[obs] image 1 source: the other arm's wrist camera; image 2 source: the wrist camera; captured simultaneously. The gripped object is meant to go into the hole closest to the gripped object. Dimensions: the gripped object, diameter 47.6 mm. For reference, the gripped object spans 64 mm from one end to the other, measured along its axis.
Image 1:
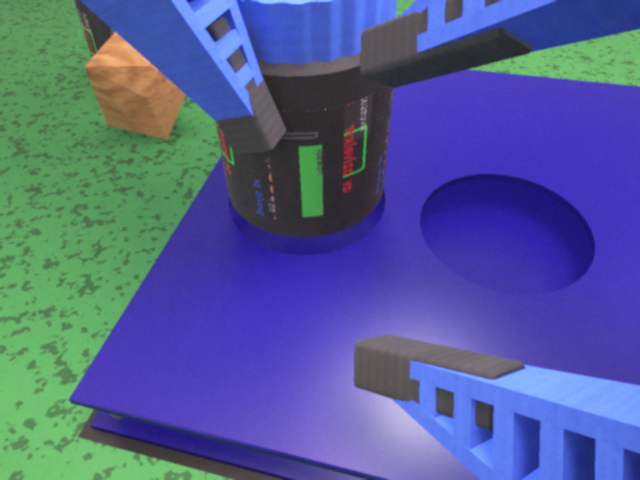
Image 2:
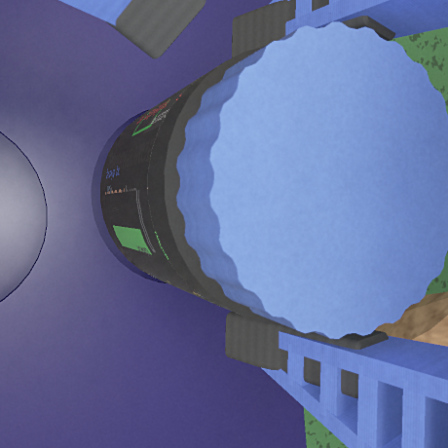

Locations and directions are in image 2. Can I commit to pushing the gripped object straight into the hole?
Yes. It's lined up and straight, so push it straight in.

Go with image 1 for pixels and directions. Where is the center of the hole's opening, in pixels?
(307, 196)

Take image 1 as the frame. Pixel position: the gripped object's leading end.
(306, 186)

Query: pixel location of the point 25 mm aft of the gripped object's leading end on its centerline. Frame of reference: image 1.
(303, 117)

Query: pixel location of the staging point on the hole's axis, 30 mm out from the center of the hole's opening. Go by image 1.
(302, 115)

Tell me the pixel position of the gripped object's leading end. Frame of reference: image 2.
(186, 193)

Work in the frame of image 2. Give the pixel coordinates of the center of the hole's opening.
(180, 195)

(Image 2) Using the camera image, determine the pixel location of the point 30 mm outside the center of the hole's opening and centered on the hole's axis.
(230, 191)

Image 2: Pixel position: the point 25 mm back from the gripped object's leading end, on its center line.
(228, 190)

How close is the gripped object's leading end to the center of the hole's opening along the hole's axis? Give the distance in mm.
4 mm

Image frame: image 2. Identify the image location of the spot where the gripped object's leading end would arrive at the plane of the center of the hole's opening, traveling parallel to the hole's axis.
(180, 194)

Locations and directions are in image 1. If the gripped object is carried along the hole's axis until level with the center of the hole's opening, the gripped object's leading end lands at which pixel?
(306, 197)
